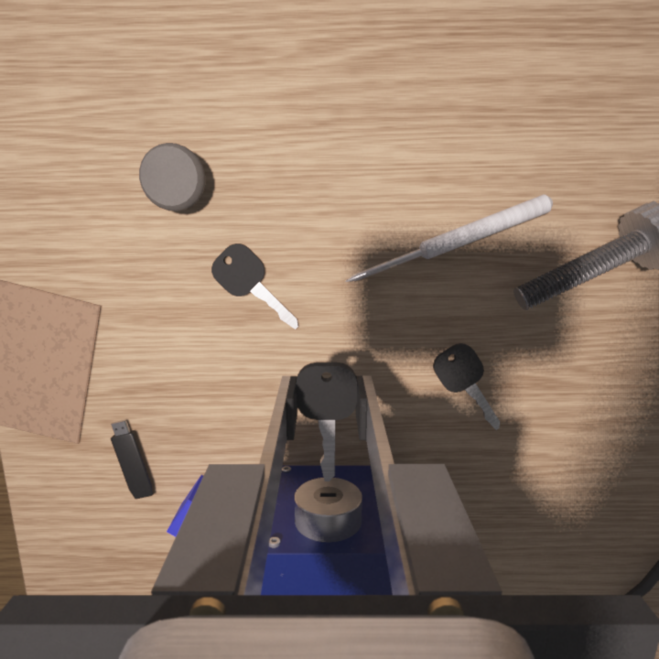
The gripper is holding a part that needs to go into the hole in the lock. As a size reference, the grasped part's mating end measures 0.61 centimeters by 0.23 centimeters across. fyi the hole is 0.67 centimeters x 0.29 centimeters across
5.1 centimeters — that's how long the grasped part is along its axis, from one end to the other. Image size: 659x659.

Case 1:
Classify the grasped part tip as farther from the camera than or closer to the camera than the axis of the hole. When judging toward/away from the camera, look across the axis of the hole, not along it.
closer

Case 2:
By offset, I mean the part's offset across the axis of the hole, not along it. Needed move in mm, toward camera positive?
-1.9 mm

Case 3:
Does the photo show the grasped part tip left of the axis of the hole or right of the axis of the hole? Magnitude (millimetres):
0.5 mm left

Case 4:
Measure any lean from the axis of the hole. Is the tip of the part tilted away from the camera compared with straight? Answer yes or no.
yes

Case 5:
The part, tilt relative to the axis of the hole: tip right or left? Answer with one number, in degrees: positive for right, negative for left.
0

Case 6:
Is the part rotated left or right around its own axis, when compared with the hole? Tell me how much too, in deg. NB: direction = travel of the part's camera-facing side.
Can't tell exactly from this view: probably between 12° left and 15° right. I'd look again from closer, or from another side.

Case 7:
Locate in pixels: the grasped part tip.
(326, 479)

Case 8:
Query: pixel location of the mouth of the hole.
(328, 494)

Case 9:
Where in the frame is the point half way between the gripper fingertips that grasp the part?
(326, 393)

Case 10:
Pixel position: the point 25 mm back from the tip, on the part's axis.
(326, 425)

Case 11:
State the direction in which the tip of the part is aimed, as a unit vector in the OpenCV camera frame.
[0.00, 0.94, 0.34]

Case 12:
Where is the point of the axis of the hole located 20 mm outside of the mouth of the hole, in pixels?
(328, 450)

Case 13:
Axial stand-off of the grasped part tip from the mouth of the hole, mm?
8.1 mm

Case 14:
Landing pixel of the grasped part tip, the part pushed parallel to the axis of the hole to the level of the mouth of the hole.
(326, 497)

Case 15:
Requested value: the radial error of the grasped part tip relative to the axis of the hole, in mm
2.0
